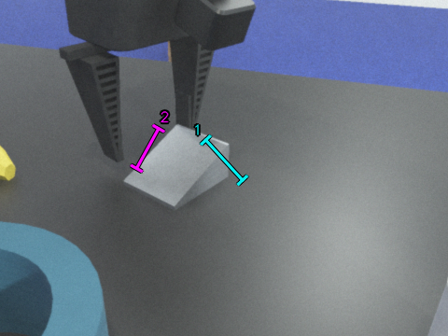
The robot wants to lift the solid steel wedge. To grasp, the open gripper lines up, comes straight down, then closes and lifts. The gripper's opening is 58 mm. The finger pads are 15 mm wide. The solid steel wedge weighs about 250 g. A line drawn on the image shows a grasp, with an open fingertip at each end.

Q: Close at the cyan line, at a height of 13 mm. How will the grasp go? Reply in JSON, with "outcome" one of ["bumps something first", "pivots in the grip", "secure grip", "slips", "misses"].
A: {"outcome": "slips"}
